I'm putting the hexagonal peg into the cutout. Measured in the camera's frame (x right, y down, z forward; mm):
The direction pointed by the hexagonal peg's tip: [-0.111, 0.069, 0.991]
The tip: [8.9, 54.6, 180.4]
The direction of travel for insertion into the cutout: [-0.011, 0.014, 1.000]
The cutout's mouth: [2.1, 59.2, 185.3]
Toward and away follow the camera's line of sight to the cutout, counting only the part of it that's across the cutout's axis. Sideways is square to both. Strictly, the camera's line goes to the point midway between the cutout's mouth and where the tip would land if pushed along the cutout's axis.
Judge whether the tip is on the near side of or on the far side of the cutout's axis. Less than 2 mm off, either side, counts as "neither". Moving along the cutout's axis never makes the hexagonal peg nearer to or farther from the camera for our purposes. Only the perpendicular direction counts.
Near side
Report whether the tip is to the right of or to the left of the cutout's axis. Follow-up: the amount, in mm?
7.2 mm right
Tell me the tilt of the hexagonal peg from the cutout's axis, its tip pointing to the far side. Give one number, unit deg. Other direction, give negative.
+2
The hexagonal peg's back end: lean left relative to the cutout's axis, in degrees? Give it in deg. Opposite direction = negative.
-6
